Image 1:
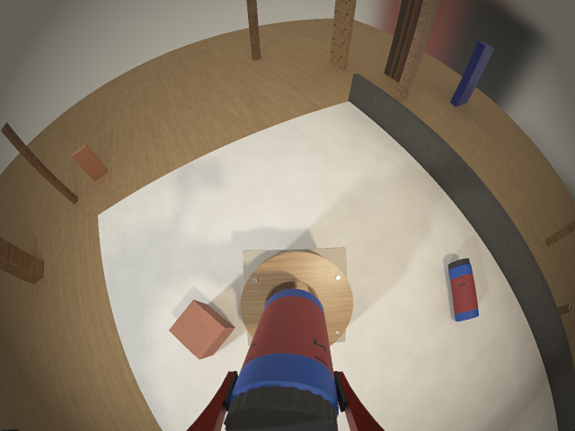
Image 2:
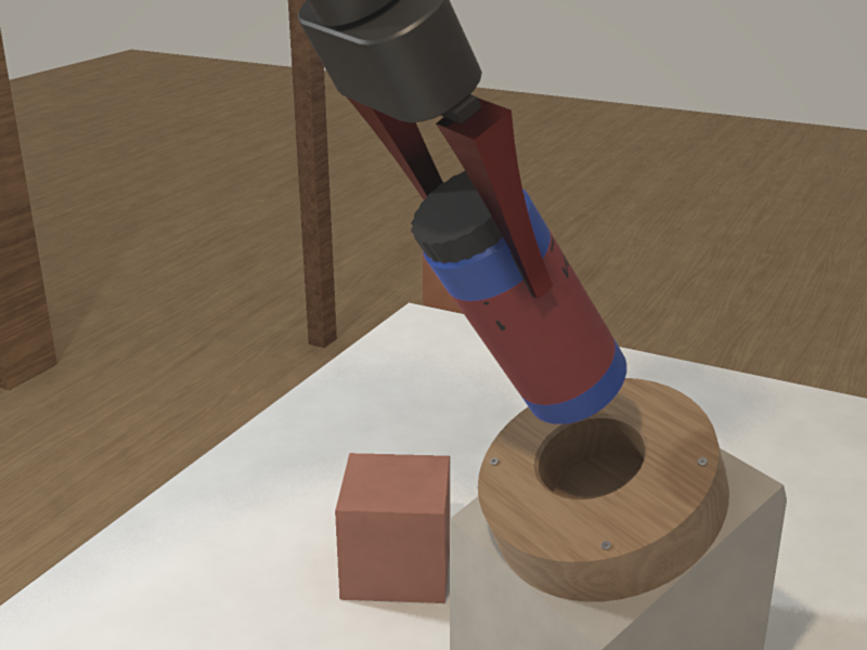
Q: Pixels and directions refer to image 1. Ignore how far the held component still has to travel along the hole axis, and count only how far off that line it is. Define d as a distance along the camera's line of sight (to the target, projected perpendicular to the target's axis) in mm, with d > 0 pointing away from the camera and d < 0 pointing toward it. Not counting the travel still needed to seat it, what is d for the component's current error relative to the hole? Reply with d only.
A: -7
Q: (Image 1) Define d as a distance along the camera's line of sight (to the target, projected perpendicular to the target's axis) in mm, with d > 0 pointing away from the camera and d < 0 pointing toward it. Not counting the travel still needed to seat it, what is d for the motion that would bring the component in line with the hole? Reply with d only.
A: 7
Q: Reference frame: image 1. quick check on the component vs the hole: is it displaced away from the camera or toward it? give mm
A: toward the camera, 7 mm
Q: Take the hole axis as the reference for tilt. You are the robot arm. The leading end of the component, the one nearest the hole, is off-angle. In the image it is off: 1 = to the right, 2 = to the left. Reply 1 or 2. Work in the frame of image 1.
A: 1
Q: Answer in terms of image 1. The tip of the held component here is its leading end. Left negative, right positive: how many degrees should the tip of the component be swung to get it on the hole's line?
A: -5°
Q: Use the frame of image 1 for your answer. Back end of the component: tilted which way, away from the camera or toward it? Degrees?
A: Away from the camera, 9°
